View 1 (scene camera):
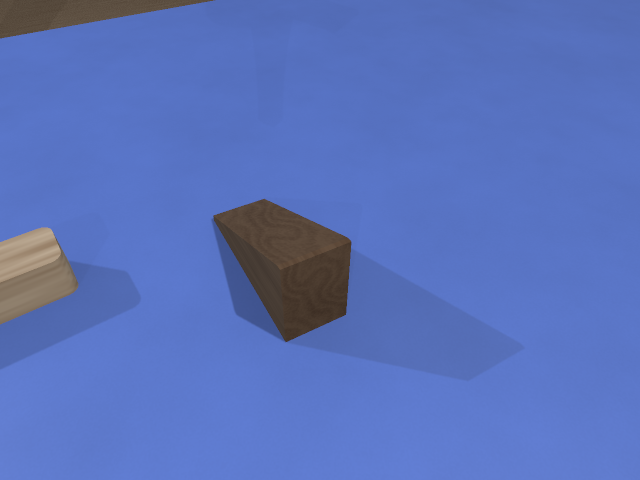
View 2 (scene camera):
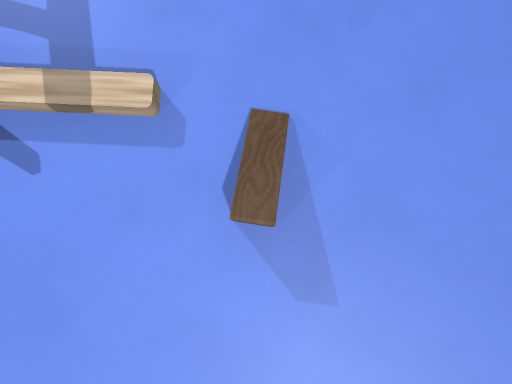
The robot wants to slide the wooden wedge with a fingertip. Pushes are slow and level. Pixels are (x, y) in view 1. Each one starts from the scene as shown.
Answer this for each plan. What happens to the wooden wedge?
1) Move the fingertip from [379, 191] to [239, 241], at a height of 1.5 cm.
It slides, and turns counterclockwise by about 45° (seen from above).
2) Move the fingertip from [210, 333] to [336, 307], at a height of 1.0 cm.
It slides, and turns counterclockwise by about 30° (seen from above).
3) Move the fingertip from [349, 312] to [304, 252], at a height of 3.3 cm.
It slides along with almost no turn.
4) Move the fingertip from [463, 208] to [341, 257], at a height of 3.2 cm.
It slides, and turns clockwise by about 10° (seen from above).
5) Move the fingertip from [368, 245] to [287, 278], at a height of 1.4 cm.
It slides, and turns clockwise by about 35° (seen from above).
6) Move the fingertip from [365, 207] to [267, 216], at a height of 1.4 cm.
It slides, and turns counterclockwise by about 20° (seen from above).
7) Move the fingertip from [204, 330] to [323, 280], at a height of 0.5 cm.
It slides, and turns counterclockwise by about 30° (seen from above).
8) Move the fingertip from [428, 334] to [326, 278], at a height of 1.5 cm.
It slides along with almost no turn.
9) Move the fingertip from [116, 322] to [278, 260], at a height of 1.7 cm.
It slides, and turns counterclockwise by about 15° (seen from above).
